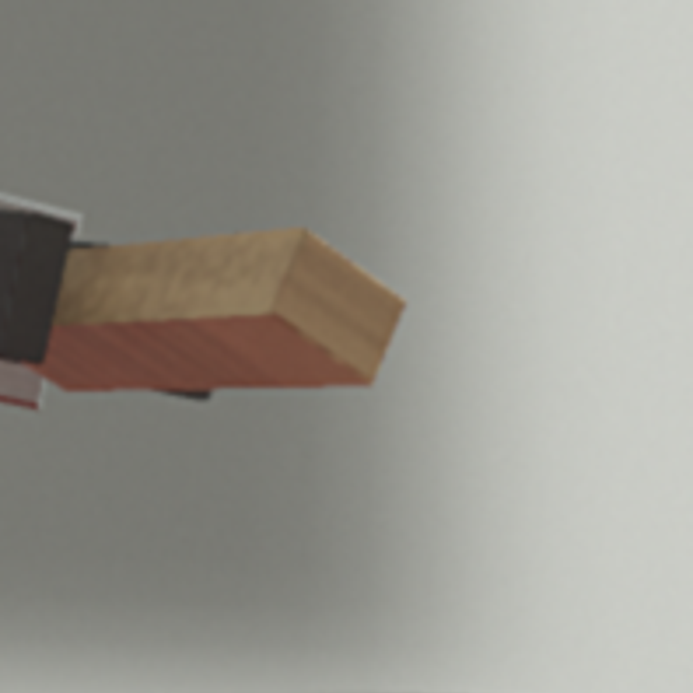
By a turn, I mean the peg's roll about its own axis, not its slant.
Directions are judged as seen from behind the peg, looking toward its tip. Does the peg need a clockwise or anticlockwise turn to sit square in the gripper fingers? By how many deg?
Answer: 18° clockwise
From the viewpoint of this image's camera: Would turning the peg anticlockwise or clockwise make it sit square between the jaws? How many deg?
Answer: 18° anticlockwise
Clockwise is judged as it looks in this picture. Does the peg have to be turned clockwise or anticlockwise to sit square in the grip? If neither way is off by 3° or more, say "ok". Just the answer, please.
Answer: Anticlockwise
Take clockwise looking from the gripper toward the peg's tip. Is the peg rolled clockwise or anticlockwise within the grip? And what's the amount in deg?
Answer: 18° anticlockwise
